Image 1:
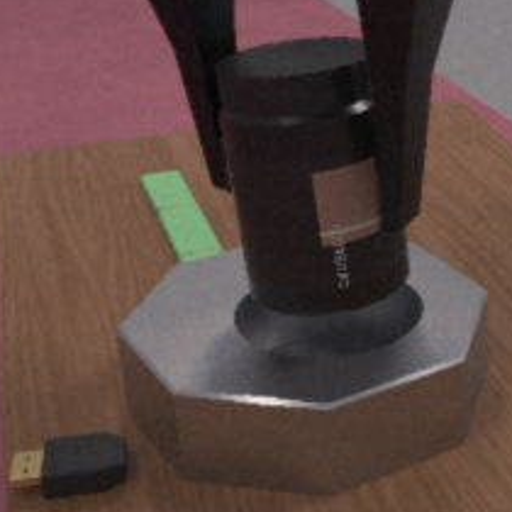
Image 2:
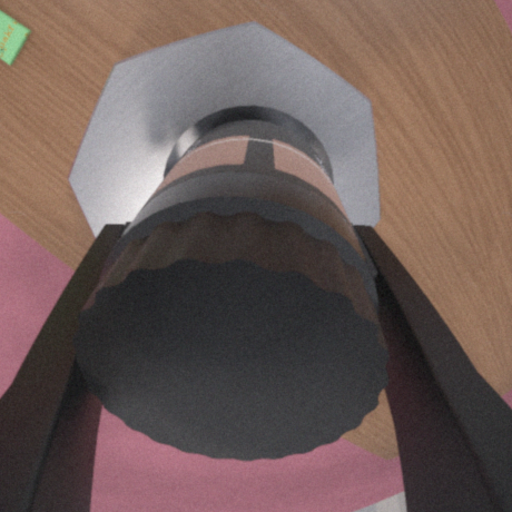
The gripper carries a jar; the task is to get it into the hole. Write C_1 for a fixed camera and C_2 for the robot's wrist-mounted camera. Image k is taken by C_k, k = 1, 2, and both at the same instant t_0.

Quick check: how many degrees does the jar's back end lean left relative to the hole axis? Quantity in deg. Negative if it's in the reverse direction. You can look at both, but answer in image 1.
+5
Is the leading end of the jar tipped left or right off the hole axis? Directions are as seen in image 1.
Right
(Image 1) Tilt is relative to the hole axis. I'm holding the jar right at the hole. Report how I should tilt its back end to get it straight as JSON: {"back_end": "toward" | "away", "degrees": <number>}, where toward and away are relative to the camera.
{"back_end": "toward", "degrees": 3}
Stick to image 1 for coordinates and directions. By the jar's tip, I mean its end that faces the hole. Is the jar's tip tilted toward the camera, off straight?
Yes.
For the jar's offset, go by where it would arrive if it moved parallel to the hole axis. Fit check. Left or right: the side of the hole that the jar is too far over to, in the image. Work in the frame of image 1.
Right
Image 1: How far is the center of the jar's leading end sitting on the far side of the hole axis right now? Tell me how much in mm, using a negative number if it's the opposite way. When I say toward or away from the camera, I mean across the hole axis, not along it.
+1.4
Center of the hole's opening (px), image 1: (329, 309)
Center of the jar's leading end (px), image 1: (331, 284)
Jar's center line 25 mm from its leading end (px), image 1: (320, 212)
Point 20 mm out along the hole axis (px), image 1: (326, 254)
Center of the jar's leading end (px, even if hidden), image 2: (251, 196)
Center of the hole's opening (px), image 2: (249, 192)
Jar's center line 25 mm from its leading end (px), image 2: (247, 233)
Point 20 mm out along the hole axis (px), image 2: (252, 217)
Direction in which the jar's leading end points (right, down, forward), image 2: [0.14, -0.53, 0.83]
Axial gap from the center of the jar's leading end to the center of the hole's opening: 8.5 mm
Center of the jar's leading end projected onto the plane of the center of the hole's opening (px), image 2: (249, 187)
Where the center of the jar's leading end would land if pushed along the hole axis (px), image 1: (332, 307)
